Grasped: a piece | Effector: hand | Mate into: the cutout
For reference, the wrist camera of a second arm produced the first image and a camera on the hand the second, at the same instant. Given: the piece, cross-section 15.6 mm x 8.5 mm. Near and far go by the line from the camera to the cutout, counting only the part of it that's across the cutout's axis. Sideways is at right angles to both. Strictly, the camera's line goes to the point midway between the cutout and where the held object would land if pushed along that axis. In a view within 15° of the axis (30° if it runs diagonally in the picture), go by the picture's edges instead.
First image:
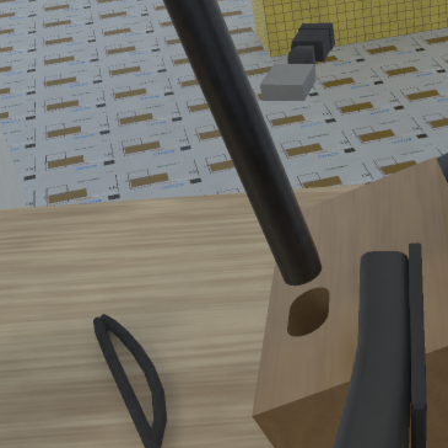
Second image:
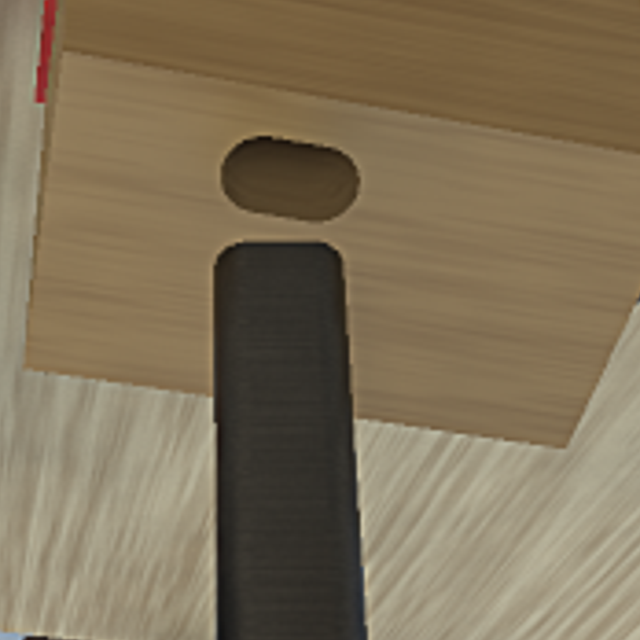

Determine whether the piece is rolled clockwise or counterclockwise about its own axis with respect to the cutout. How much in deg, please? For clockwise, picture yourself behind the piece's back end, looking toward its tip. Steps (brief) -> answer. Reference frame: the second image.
Across its tip, its midline runs from (213, 268) to (343, 267)
Matched to the cutout, that would run from (215, 258) to (341, 277)
So it's rolled about 11° counterclockwise
Final answer: 11° counterclockwise
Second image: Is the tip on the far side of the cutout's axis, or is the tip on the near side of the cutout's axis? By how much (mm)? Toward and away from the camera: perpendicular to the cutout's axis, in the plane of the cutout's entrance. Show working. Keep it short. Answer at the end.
The second image: tip at (278, 267), cutout at (290, 180)
The first image: tip at (301, 266), cutout at (308, 311)
Let g be the gap along the axis, d the offset away from the second image's camera, and s the offset to the right in the second image
s ≈ -2.1 mm
In the second image it looks 9.5 mm out along the axis: 0.53 g + 0.85 d + 0.01 s = 9.5
In the first image it looks 9.0 mm out along the axis: 0.86 g - 0.03 d + 0.51 s = 9.0
Solving: g = 11.8 mm, d = 3.8 mm
Final answer: 3.8 mm to the far side
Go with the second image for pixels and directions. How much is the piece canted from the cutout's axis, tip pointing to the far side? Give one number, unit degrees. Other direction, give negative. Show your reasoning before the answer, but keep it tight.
If it were straight, the piece would be seen about 35° from end-on
It's seen about 42° from end-on
Its back end leans 42 - 35 = 7° to the far side, so its tip points to the near side
Final answer: -7
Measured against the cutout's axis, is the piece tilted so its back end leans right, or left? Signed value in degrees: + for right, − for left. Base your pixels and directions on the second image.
-1
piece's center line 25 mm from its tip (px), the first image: (259, 165)
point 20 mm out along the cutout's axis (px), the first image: (266, 241)
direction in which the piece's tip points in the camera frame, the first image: [0.28, 0.81, 0.52]
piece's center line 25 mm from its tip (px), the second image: (284, 425)
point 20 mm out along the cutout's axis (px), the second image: (297, 280)
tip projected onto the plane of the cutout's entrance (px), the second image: (274, 209)
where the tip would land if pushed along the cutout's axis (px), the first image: (325, 307)
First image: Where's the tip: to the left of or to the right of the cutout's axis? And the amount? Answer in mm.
3.6 mm right
